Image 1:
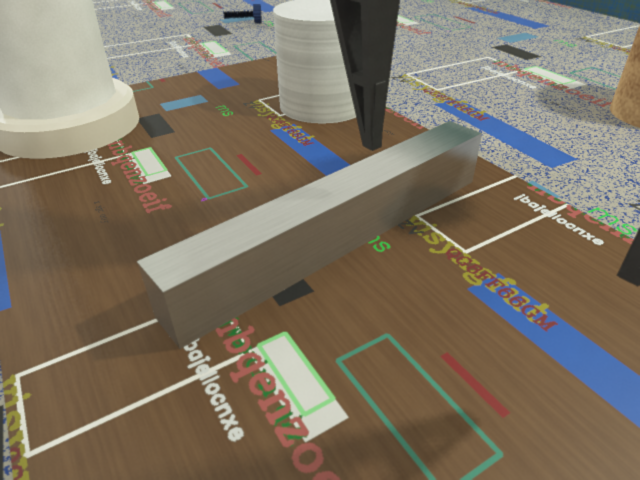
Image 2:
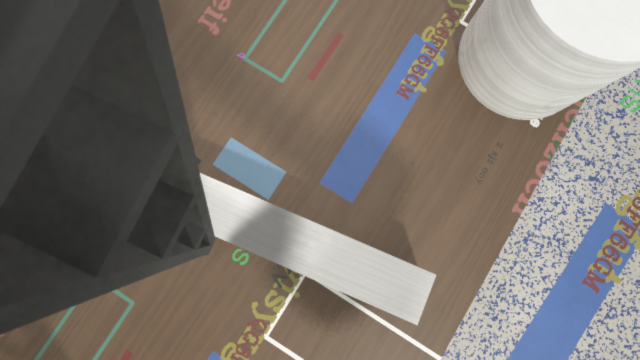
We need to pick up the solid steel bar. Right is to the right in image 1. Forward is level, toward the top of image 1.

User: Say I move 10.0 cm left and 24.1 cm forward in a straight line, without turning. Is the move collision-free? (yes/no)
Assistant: no
